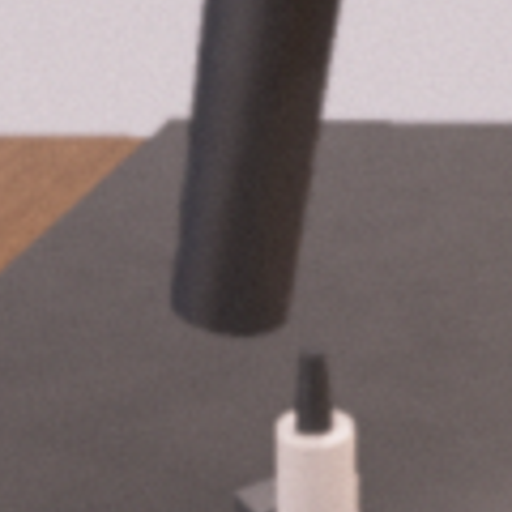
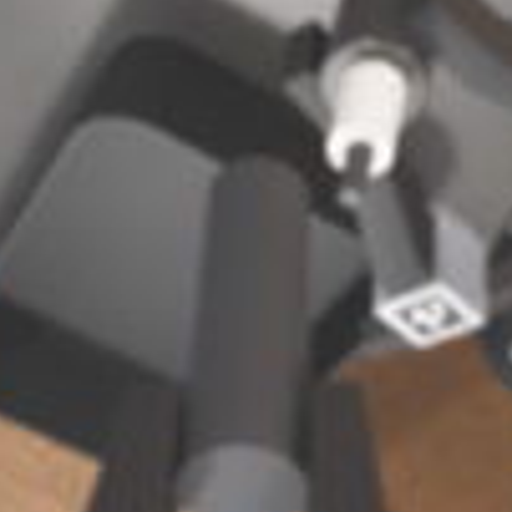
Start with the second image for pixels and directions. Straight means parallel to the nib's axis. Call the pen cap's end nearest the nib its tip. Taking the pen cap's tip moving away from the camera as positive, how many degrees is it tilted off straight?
7.8°

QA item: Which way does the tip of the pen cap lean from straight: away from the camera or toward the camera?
The tip leans 7.8° away from the camera.

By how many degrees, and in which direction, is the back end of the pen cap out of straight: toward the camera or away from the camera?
7.8°, toward the camera

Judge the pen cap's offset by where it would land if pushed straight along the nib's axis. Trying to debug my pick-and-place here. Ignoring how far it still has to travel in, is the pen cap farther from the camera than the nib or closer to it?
Farther

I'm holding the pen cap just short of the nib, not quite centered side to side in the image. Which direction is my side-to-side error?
Leftward.

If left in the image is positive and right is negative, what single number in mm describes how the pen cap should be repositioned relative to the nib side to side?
-13.4 mm

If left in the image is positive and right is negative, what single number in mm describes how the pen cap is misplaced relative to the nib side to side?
+13.4 mm

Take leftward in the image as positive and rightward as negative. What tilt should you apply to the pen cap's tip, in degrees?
-8.0°

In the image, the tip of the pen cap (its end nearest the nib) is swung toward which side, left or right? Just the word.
left
